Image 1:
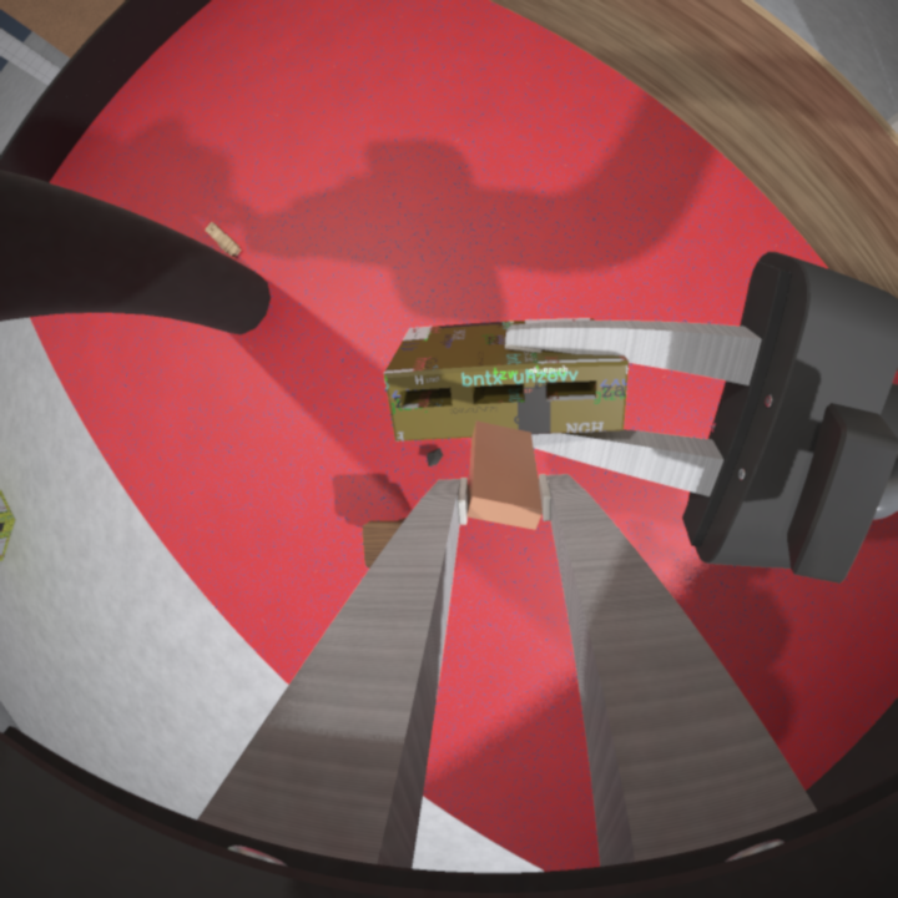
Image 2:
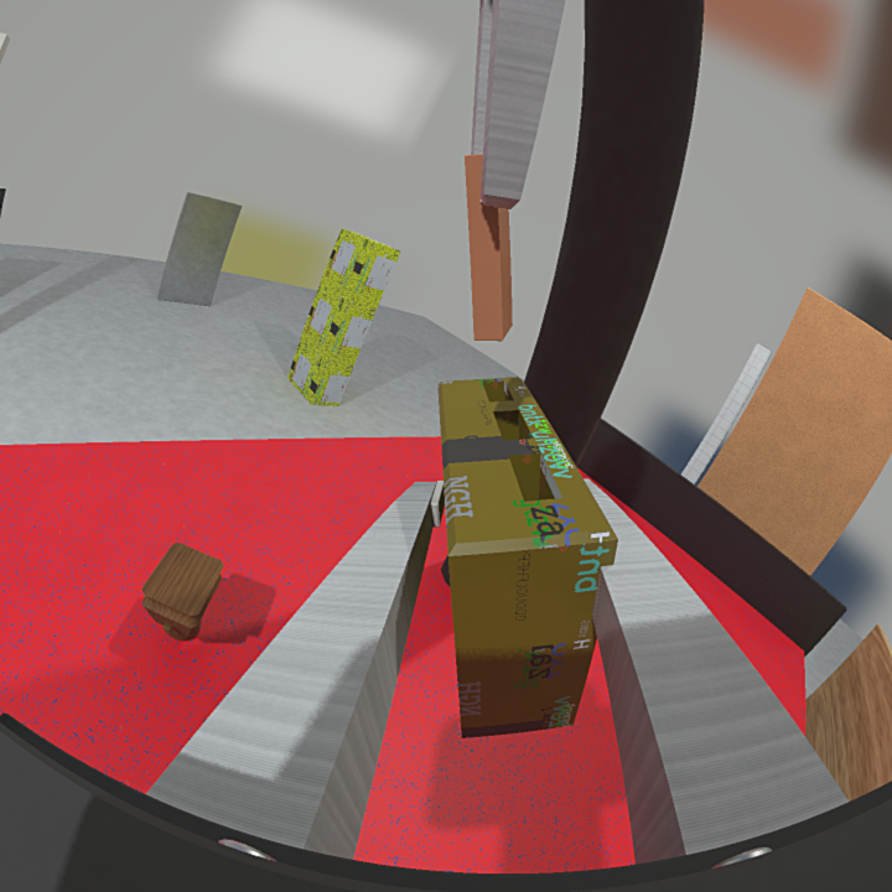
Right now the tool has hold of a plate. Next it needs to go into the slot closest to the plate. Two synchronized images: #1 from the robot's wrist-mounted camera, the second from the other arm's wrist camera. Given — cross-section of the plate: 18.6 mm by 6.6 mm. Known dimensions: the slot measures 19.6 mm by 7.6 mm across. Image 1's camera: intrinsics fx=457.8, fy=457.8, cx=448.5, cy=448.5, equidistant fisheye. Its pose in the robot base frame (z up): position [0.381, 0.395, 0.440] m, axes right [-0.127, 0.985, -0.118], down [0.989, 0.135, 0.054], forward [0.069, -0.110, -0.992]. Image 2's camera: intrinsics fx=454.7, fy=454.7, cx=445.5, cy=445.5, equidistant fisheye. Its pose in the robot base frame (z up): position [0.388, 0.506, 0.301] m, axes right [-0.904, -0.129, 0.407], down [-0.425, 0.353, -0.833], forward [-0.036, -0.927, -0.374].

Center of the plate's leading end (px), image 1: [501, 434]
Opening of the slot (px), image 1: [498, 394]
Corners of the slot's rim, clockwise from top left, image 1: [471, 386], [524, 383], [524, 401], [473, 404]
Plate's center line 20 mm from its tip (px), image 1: [502, 467]
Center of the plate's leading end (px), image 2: [494, 332]
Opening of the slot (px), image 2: [511, 424]
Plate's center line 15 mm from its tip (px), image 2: [492, 271]
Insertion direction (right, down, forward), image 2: [0.06, 0.90, 0.43]
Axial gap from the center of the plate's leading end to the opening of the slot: 24.5 mm
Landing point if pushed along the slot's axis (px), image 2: [496, 425]
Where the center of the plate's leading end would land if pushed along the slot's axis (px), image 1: [499, 403]

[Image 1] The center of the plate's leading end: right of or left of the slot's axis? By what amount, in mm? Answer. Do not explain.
0.2 mm right

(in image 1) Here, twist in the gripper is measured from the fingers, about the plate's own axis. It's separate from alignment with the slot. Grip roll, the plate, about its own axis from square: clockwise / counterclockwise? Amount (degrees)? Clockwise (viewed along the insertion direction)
17° clockwise

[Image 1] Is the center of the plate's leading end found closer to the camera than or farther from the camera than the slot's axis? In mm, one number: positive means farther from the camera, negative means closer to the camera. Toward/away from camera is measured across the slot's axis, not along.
4.0

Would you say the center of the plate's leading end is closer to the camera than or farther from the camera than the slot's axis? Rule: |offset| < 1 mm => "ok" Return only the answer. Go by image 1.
Farther

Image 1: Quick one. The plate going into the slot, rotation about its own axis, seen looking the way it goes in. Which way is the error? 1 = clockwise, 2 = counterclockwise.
1

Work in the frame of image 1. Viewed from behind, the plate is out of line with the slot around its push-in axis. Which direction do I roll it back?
Counterclockwise

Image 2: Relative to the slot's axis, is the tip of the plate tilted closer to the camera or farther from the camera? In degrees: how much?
0°

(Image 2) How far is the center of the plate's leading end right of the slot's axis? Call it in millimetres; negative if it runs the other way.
-4.0

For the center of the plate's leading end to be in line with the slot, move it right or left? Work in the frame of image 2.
Right
